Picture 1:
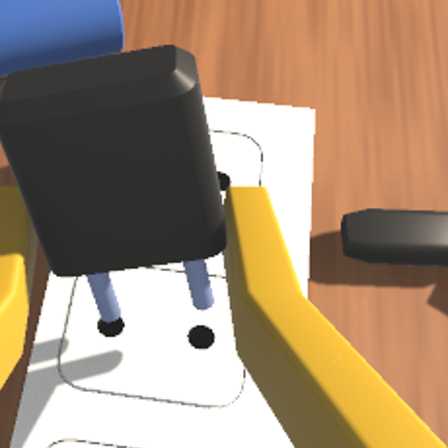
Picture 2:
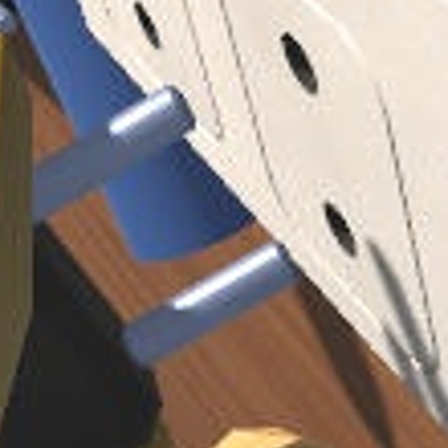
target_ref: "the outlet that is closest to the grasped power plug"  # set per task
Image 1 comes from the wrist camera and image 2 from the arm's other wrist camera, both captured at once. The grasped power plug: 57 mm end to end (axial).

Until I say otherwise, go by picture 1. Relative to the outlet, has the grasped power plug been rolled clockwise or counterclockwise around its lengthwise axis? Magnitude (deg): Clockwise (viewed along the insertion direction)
Counterclockwise, 8 degrees

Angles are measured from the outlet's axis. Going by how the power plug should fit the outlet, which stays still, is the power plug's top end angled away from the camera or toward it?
The top end is angled 13 degrees away from the camera.

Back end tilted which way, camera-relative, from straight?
Away from the camera.

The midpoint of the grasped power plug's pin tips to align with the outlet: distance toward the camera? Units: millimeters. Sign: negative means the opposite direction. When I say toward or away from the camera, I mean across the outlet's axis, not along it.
1

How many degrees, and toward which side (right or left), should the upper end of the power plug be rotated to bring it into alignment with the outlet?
13° to the right

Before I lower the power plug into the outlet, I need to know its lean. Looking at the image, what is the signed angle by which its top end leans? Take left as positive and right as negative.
13°
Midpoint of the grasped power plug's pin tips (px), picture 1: (157, 309)
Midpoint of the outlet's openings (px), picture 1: (155, 331)
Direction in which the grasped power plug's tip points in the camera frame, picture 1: [0.21, 0.73, 0.65]
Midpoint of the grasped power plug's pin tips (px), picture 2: (239, 183)
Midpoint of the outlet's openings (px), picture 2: (320, 150)
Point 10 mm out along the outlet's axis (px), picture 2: (218, 203)
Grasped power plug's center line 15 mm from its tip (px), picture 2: (91, 270)
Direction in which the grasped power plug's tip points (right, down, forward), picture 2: [0.84, -0.49, -0.23]
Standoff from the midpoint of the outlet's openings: 7 mm
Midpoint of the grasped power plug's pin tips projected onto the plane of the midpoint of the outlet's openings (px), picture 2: (314, 144)
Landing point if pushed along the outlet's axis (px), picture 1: (156, 326)

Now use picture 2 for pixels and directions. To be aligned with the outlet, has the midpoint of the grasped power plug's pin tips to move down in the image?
Yes
